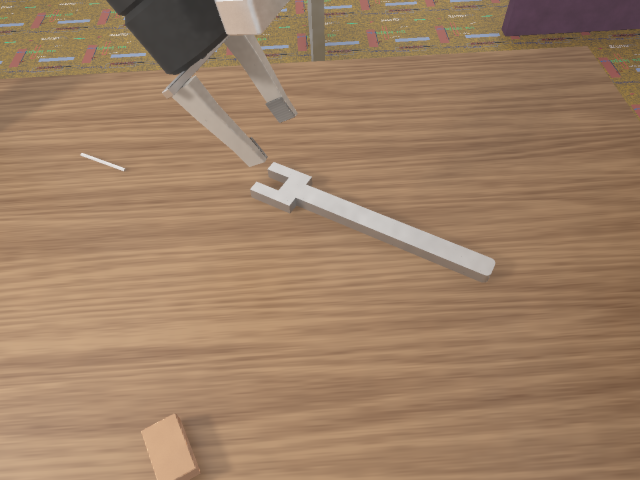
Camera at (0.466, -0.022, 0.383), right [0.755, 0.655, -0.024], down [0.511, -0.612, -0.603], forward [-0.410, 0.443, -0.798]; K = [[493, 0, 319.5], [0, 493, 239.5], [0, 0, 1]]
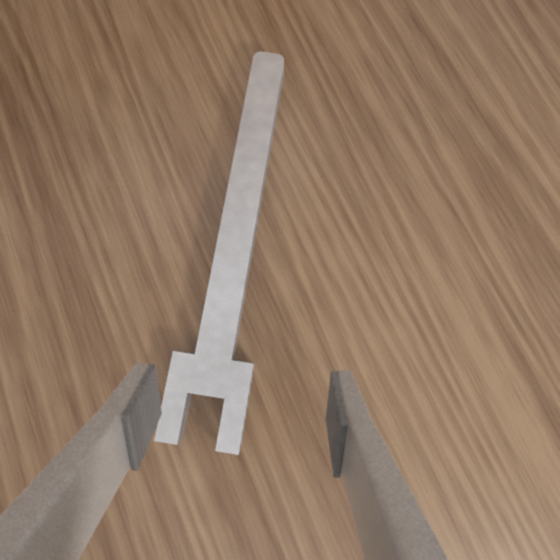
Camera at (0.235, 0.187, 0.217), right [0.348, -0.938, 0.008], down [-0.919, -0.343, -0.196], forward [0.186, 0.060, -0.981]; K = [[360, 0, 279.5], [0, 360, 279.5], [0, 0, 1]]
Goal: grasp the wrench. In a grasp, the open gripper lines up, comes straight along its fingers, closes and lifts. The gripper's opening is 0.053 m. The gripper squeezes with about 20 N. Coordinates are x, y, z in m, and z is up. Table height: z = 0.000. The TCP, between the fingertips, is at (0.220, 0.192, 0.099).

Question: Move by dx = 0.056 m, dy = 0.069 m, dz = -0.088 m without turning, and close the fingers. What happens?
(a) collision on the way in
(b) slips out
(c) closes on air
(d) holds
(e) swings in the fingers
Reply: a

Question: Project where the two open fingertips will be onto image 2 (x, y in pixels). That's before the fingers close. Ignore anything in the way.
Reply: (138, 241) and (227, 244)

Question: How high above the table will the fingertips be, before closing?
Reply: 0.011 m

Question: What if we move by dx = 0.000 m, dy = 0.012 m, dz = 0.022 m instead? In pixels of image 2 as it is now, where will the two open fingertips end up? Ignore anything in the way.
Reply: (90, 381) and (296, 388)

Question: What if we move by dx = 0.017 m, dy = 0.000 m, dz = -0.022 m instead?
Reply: (195, 340) and (333, 345)

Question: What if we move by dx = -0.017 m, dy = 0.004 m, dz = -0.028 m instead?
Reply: (153, 421) and (292, 426)

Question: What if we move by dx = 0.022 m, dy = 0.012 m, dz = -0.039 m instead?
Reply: (184, 320) and (306, 324)

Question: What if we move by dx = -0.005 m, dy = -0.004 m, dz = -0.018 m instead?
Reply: (180, 402) and (328, 408)

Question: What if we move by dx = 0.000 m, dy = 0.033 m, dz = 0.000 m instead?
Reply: (65, 352) and (230, 358)

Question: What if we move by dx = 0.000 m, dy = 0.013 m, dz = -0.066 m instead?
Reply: (177, 366) and (284, 370)
